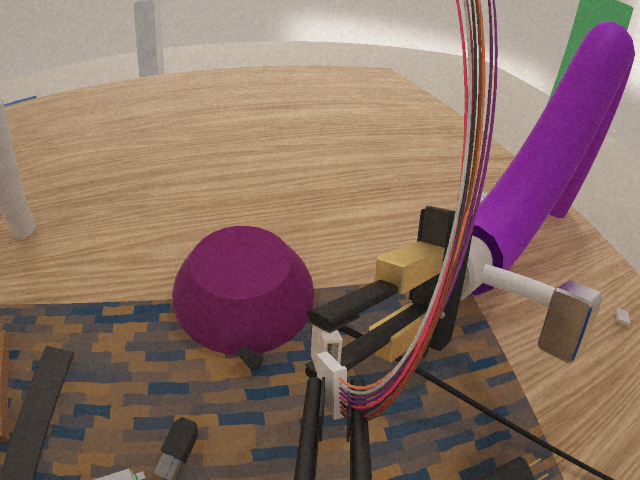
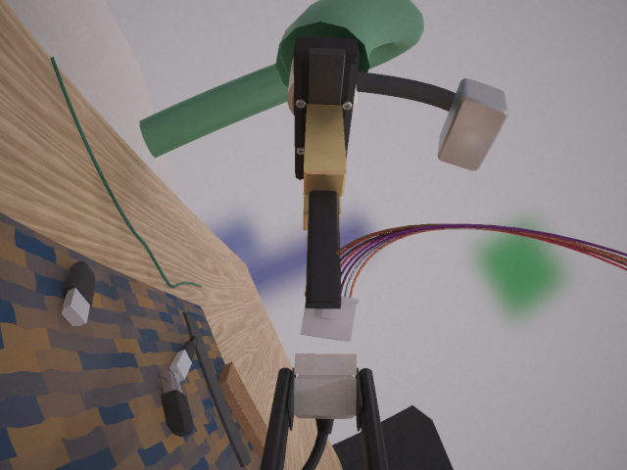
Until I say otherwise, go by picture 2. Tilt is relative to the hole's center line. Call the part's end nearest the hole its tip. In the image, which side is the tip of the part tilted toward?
Left
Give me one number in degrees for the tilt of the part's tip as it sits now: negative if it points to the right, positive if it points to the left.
+9°
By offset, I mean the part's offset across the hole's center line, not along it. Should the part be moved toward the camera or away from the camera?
toward the camera
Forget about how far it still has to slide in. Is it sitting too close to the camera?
No
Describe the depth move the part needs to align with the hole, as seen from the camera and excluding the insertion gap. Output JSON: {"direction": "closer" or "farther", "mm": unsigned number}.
{"direction": "closer", "mm": 5.0}
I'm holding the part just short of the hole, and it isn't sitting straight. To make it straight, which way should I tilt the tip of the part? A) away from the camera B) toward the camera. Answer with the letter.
B
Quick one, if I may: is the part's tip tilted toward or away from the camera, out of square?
Away
